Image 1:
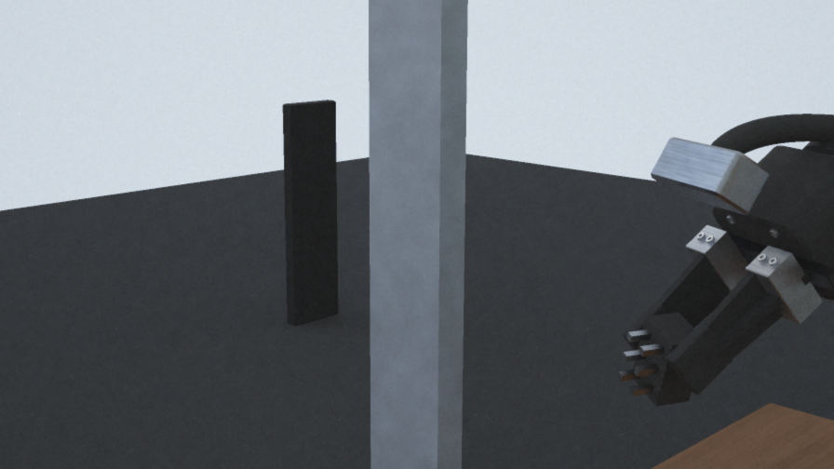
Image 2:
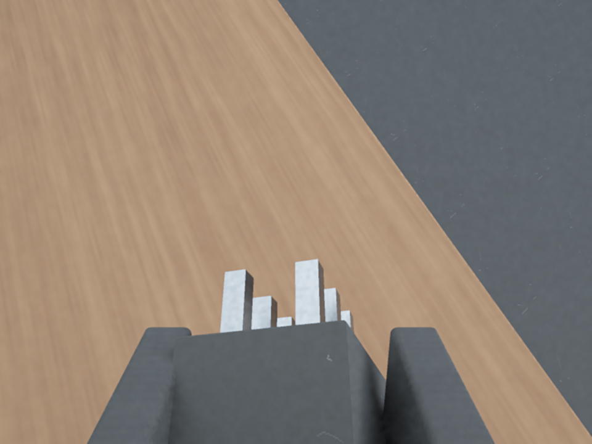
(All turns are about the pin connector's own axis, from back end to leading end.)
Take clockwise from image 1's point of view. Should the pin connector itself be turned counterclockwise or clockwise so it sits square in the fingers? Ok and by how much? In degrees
counterclockwise, 18°
